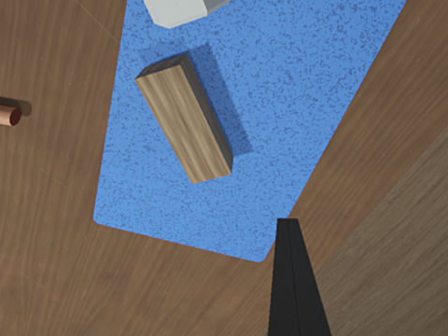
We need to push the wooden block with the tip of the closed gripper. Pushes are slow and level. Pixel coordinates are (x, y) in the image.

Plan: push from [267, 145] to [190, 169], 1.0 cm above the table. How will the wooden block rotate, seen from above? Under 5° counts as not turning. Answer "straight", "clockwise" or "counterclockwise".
clockwise
